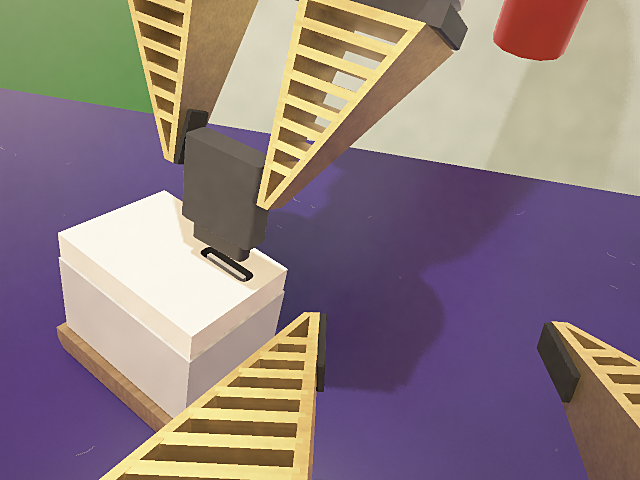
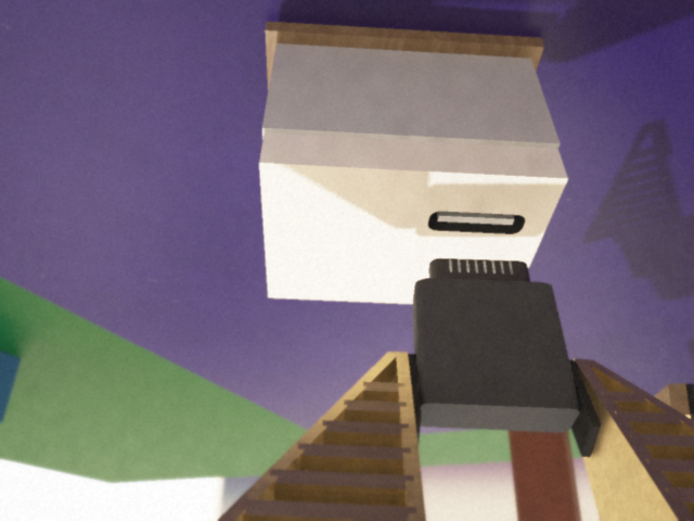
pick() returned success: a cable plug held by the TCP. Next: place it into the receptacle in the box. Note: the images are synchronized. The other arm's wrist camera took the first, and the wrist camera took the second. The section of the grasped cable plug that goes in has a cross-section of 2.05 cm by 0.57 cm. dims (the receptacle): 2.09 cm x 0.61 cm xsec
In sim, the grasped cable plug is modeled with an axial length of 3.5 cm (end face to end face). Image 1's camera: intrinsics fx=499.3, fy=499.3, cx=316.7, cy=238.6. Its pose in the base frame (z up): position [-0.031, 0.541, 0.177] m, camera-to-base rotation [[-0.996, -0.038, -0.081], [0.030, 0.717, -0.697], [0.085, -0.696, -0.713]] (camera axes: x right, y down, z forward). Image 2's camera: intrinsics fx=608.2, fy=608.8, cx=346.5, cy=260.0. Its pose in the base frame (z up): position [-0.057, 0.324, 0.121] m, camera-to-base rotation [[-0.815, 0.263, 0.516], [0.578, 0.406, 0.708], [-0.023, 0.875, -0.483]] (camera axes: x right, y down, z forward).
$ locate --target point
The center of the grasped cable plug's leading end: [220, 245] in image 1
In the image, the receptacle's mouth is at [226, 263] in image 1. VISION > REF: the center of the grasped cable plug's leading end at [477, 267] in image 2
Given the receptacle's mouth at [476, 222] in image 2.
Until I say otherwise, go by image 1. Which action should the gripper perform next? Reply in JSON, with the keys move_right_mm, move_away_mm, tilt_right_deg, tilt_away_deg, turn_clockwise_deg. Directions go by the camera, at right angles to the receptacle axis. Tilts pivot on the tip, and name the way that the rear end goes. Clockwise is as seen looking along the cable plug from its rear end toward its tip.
{"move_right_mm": 2.5, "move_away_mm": 2.8, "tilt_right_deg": 1, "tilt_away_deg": -2, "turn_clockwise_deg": 3}
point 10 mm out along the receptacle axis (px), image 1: [229, 240]
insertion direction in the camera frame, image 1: [-0.20, 0.79, 0.58]
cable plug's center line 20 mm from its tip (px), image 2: [487, 347]
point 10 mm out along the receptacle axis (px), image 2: [482, 258]
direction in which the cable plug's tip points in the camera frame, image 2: [0.05, -0.75, 0.66]
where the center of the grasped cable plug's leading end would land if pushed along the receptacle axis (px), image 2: [471, 234]
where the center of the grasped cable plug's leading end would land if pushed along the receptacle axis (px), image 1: [218, 268]

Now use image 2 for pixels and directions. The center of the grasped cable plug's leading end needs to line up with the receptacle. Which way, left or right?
right

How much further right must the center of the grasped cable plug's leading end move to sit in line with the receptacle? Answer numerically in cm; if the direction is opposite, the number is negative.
0.14
